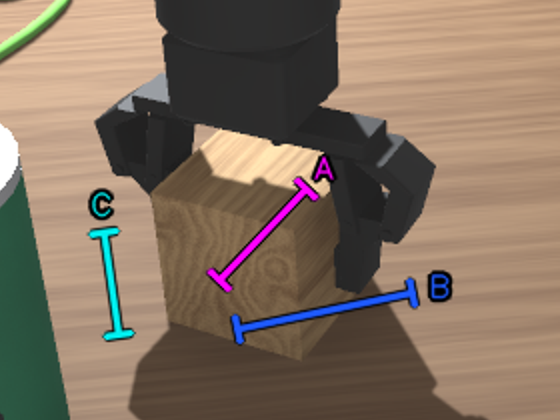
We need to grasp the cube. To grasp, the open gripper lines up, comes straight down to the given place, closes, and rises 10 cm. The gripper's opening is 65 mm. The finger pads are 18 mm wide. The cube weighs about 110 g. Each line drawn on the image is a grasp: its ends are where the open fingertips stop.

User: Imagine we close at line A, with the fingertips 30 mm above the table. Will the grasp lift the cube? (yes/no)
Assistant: yes
